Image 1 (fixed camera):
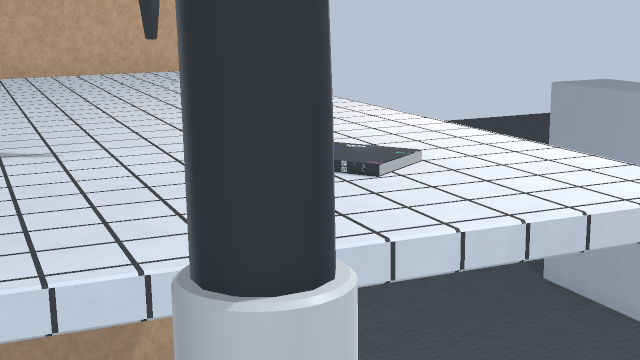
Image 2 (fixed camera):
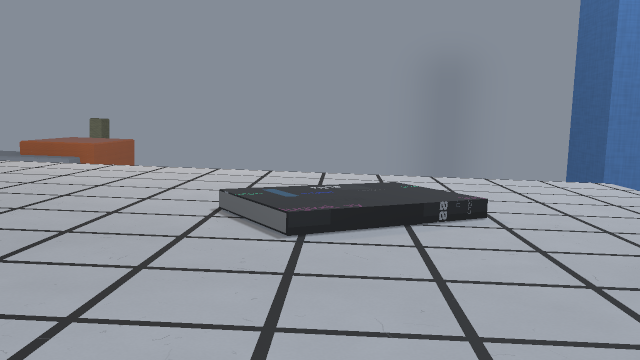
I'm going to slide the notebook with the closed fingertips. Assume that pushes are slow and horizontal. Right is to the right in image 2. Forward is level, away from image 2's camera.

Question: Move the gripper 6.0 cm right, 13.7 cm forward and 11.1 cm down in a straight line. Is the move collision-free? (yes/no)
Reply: no
